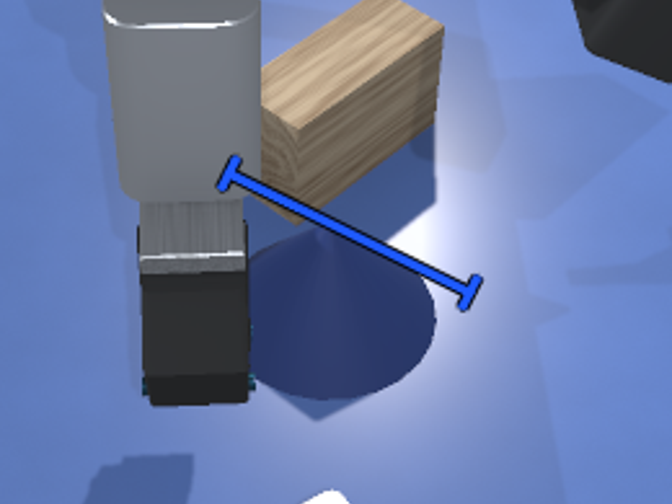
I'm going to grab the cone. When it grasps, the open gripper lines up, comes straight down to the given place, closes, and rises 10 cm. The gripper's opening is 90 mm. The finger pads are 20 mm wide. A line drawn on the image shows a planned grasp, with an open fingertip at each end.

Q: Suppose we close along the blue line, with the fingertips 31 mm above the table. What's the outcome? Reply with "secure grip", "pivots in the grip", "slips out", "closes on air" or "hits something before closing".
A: slips out
